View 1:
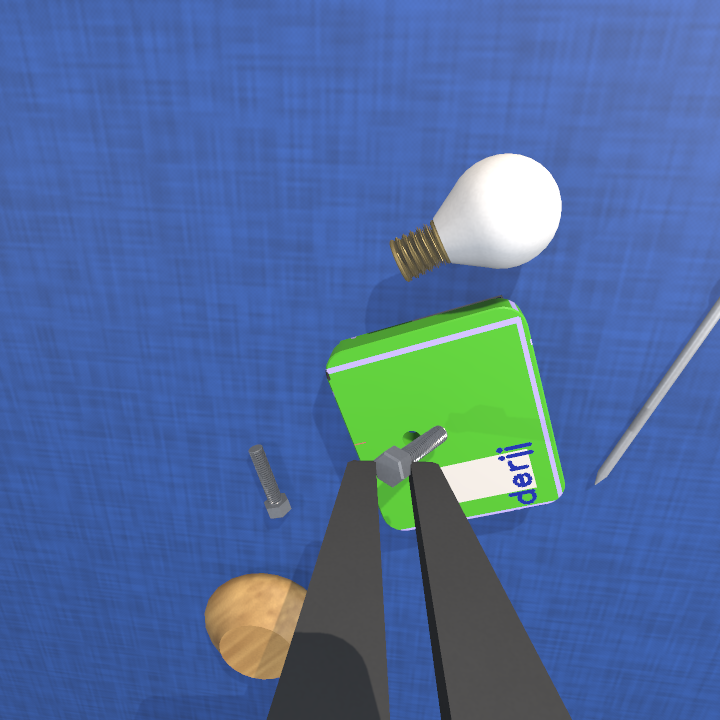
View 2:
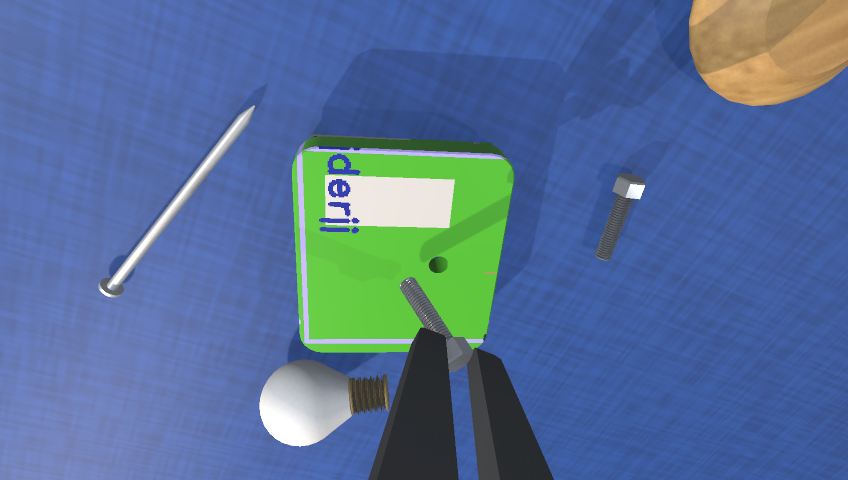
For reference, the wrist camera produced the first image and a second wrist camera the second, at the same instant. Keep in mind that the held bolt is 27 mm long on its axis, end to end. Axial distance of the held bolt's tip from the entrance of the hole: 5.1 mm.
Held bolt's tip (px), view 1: (439, 433)
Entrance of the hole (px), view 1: (412, 438)
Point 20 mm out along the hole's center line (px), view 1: (410, 481)
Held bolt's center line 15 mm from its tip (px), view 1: (412, 453)
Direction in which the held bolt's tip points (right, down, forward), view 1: [0.58, -0.21, 0.78]
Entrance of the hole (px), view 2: (438, 264)
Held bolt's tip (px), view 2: (407, 283)
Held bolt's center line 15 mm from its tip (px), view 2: (434, 326)
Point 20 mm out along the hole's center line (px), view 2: (448, 308)
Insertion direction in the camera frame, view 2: [-0.10, -0.49, 0.87]
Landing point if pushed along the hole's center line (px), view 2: (405, 272)
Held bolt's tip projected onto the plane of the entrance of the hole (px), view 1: (439, 424)
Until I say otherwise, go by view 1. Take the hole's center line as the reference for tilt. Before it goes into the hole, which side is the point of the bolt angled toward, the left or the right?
It's angled toward the right.
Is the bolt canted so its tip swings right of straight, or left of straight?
Right
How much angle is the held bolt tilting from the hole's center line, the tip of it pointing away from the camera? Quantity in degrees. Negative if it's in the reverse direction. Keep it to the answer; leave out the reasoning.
10
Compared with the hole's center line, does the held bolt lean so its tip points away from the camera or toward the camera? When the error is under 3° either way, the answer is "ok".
Away
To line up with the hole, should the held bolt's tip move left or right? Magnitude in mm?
Left, 7.8 mm
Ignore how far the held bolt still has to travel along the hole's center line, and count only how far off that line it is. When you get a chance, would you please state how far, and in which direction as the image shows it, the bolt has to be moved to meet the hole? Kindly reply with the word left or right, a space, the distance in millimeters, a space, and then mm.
left 7.8 mm
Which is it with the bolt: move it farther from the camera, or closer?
Move it farther from the camera, 5.0 mm.
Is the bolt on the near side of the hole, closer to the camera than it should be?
Yes
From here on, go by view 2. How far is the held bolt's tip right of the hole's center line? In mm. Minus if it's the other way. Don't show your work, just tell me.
-9.2
